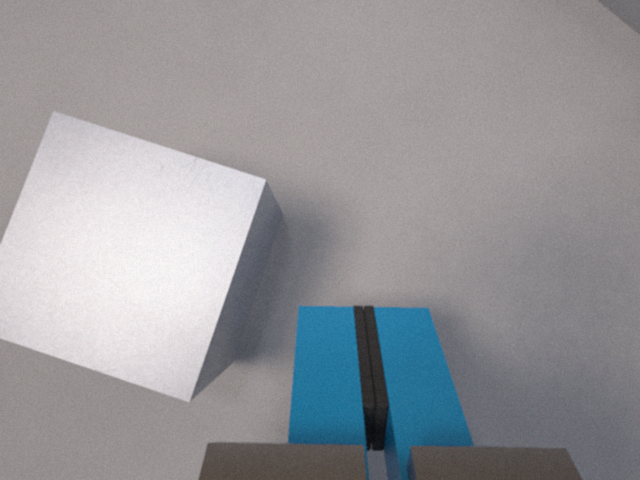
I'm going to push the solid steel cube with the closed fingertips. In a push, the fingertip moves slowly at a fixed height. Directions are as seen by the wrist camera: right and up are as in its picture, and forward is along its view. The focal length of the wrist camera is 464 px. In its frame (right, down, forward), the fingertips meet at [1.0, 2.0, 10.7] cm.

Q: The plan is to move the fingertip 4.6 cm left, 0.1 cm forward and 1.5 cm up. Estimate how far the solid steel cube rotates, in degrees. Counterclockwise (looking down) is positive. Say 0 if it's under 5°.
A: 0
